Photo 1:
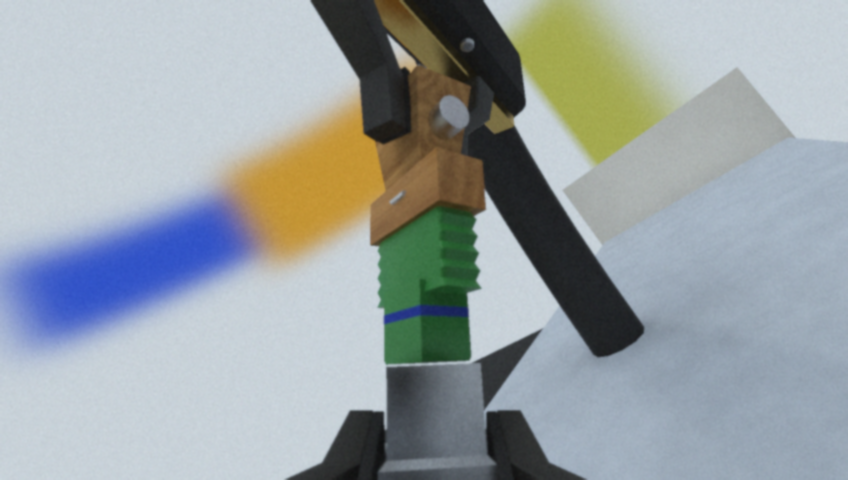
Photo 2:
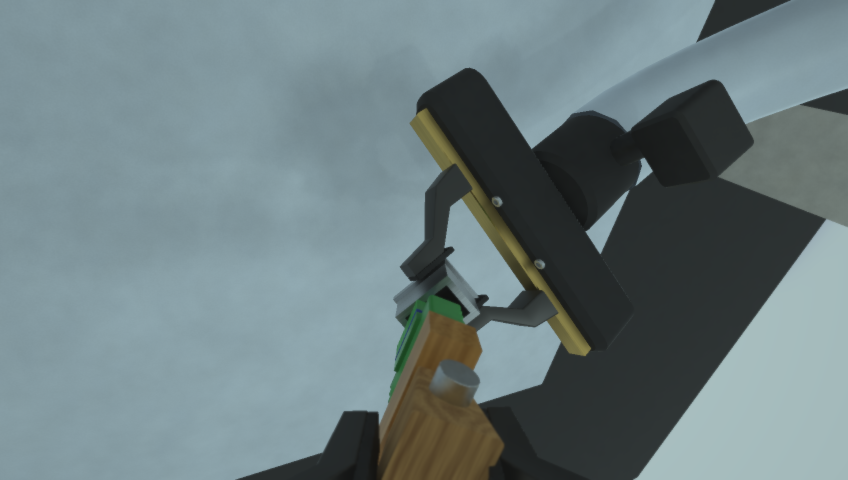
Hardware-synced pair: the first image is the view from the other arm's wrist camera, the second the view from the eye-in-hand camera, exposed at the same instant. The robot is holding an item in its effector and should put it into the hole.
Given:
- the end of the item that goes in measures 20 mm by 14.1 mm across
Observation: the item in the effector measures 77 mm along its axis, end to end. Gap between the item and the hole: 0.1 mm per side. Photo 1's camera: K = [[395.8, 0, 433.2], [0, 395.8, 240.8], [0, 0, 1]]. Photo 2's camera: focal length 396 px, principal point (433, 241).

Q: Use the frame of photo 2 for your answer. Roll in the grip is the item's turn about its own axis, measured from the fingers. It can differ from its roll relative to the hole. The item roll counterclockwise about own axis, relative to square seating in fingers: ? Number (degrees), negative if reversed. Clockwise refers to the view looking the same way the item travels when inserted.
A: -23
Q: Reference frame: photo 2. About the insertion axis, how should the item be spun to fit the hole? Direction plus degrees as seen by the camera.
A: CW 28°
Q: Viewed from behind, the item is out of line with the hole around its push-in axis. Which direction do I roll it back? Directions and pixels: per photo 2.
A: Clockwise
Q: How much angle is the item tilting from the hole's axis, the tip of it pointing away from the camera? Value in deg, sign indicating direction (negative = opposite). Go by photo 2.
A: 0
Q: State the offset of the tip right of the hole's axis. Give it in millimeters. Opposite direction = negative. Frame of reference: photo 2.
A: -5.3
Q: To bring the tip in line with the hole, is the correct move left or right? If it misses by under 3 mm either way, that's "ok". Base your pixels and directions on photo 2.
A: Right
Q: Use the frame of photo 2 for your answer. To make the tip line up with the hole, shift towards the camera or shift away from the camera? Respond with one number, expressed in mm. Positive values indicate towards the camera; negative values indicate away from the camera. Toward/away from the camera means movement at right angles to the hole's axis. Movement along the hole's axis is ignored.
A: 4.6
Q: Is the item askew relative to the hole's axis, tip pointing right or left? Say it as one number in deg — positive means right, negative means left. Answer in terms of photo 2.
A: 0
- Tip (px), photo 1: (426, 363)
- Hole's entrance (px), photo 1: (429, 365)
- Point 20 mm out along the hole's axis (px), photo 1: (427, 282)
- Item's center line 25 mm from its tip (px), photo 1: (422, 267)
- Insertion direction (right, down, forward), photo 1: [0.04, 0.95, -0.30]
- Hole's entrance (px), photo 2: (437, 315)
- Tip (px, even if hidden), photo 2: (424, 328)
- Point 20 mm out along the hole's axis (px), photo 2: (440, 338)
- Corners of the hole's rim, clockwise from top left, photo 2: (404, 318), (446, 285), (470, 312), (429, 345)
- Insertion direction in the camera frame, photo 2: [-0.03, -0.20, 0.98]
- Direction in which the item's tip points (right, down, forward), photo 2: [-0.03, -0.20, 0.98]
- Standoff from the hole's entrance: 0.6 mm
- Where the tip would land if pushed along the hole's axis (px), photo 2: (424, 327)
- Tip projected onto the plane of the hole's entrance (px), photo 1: (426, 365)
